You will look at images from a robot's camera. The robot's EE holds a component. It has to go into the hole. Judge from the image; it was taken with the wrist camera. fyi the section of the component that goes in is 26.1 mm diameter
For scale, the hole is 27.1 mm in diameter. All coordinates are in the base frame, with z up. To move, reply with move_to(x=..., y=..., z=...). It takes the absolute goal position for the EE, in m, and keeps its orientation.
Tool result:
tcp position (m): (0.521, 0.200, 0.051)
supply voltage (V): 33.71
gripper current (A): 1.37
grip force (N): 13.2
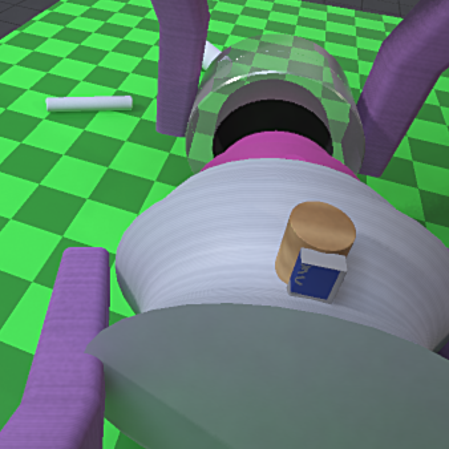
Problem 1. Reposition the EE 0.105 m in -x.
move_to(x=0.416, y=0.200, z=0.051)
